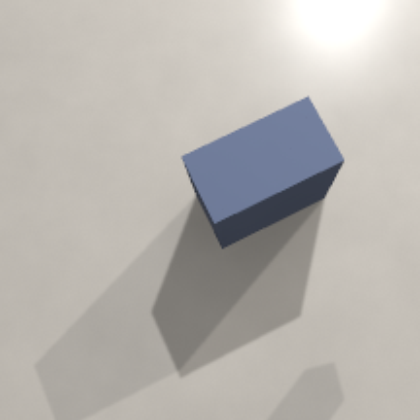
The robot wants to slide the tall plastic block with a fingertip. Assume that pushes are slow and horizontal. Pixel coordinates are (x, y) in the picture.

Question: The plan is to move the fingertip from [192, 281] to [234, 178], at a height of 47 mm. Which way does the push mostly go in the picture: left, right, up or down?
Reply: up

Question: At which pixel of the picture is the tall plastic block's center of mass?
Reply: [261, 179]

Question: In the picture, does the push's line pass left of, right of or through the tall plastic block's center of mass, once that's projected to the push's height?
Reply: Left of it

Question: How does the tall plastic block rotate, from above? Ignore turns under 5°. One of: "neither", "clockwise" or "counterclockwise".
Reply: clockwise
